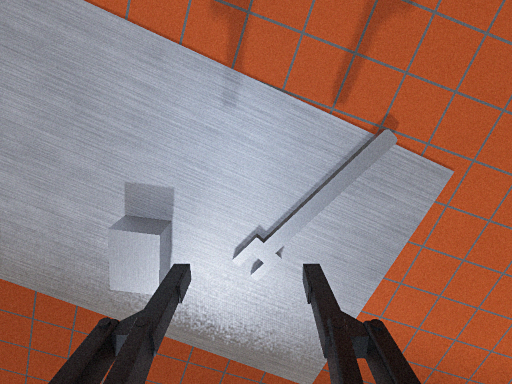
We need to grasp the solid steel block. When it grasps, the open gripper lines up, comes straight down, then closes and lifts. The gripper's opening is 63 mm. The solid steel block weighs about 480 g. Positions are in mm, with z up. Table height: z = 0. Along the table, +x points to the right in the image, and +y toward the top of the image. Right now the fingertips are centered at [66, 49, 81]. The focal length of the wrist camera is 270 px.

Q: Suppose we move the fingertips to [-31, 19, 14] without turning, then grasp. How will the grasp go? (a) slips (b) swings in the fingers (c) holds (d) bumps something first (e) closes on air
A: c

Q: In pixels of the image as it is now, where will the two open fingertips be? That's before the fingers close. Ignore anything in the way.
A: [98, 255] and [172, 255]
